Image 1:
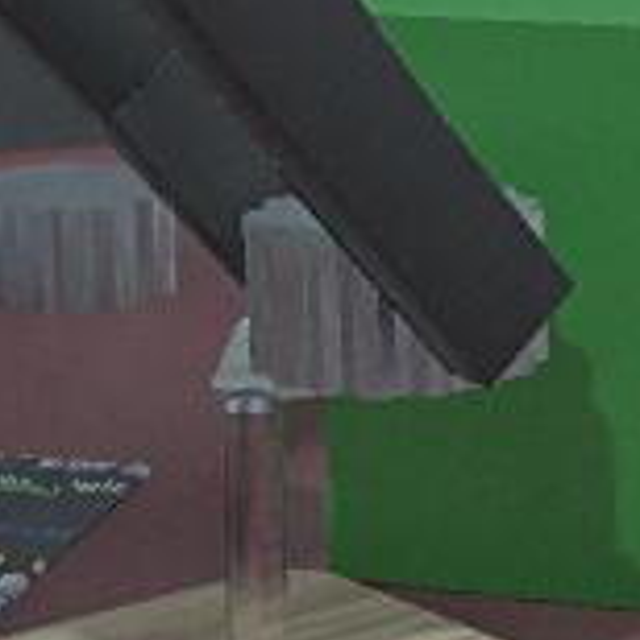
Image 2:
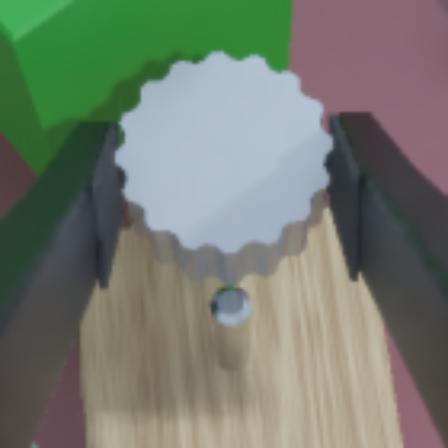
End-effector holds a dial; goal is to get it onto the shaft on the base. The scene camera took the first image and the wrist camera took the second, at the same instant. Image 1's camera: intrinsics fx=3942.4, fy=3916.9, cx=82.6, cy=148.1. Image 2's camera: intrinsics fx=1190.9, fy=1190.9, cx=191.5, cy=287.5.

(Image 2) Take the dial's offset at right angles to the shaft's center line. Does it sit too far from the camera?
Yes.
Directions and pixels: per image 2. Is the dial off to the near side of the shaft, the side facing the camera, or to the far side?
far
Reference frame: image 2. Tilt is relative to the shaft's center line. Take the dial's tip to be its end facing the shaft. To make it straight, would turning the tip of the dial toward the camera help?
Yes
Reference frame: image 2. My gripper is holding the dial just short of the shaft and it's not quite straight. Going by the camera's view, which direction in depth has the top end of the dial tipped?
Toward the camera
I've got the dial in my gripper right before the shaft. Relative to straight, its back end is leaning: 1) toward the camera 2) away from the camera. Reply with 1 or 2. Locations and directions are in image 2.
1
